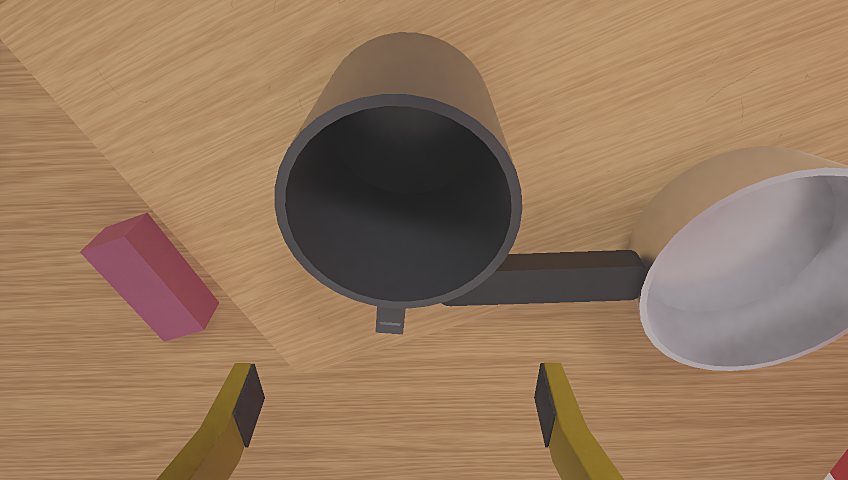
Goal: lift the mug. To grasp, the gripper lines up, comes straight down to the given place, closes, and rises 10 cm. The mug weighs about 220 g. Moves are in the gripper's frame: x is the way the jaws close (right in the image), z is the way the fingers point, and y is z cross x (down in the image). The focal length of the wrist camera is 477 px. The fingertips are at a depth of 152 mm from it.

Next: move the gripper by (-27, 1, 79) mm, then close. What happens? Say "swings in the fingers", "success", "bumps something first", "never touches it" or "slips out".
bumps something first

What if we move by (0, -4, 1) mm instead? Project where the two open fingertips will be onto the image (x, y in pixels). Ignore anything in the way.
(258, 369) and (538, 369)

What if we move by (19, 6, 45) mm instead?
(343, 300) and (561, 300)

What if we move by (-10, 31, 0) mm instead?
(249, 439) and (496, 439)

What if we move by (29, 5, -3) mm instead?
(352, 398) and (630, 397)
